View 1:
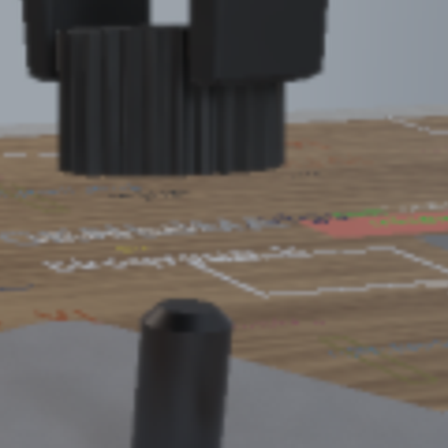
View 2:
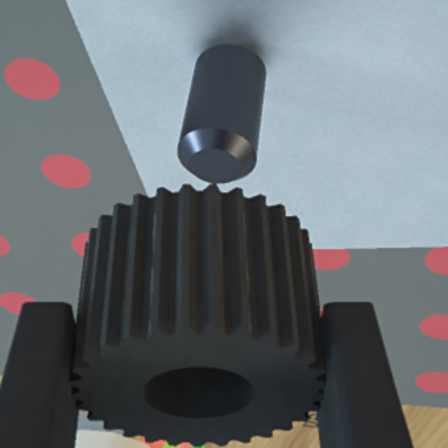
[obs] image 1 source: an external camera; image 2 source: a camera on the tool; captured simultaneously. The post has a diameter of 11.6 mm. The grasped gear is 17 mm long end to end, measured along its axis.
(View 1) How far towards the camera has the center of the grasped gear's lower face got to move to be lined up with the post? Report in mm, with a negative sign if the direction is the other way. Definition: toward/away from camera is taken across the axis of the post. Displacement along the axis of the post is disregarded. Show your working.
View 1: leading end at (171, 168), post at (188, 305)
View 2: leading end at (198, 255), post at (214, 166)
Let g be the gap along the axis, d the offset away from view 1's camera, and s the offset to the right in view 1
s ≈ -3.5 mm
In view 1 it looks 16.7 mm out along the axis: 0.97 g + 0.25 d = 16.7
In view 2 it looks -0.2 mm across the axis (right is positive): 0.82 d - 0.57 s = -0.2
Solving: g = 17.9 mm, d = -2.7 mm
So: -2.7
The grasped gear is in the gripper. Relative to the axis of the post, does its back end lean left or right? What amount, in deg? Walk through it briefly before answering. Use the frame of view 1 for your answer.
Leading end at (171, 168)
10 mm back along its center line: (170, 85)
If it were straight, that would be at (177, 86)
The difference has a component of 7.0 px left
At about 8.28 px/mm, that's 7.0 / 8.28 = 0.8 mm
Its back end leans asin(0.8 / 10) = 5° that way, so its leading end points right
So: 5 degrees left
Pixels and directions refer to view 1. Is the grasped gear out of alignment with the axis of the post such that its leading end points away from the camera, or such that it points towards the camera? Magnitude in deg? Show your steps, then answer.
If it were straight, the grasped gear would be seen about 79° from end-on
It's seen about 85° from end-on
Its back end leans 85 - 79 = 6° away from the camera, so its leading end points towards the camera
So: 6 degrees towards
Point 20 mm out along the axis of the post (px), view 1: (201, 149)
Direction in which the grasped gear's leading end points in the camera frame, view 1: [0.04, 0.98, 0.22]
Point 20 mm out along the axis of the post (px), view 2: (194, 289)
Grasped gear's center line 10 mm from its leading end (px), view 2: (198, 331)
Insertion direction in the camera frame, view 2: [0.14, -0.66, 0.74]
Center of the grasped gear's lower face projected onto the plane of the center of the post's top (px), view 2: (216, 146)
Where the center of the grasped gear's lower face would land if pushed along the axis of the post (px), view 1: (159, 309)
